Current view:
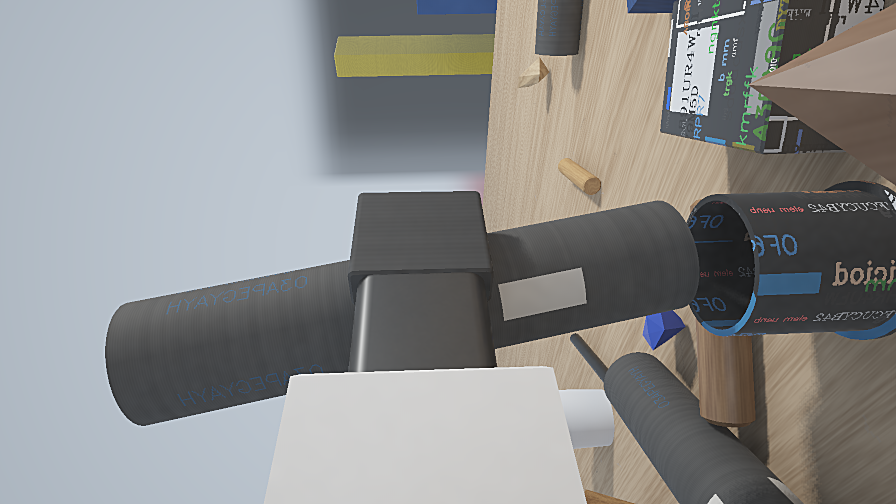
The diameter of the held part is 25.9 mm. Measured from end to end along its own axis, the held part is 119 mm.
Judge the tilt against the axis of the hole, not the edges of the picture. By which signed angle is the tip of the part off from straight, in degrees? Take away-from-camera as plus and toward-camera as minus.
+4°
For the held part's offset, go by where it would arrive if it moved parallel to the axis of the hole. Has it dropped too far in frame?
No
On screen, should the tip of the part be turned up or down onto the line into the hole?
down
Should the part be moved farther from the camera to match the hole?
No
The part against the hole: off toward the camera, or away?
away
